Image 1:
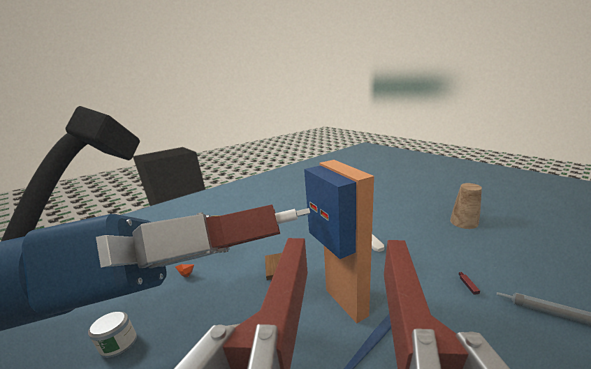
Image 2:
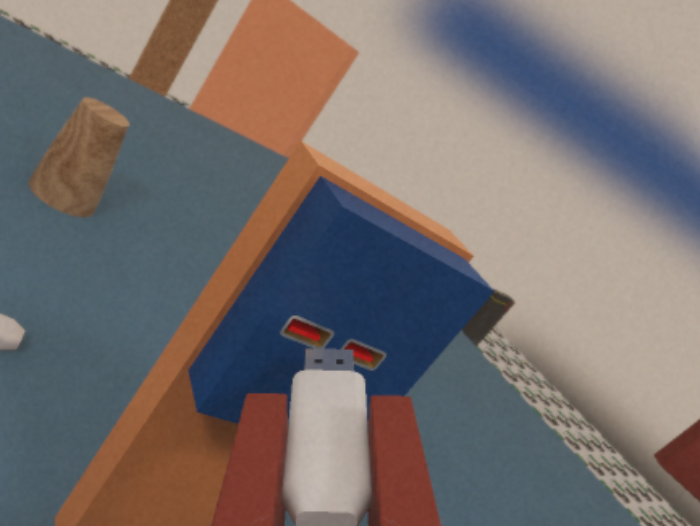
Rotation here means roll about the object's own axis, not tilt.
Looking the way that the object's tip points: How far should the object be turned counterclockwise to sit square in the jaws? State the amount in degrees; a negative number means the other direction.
0
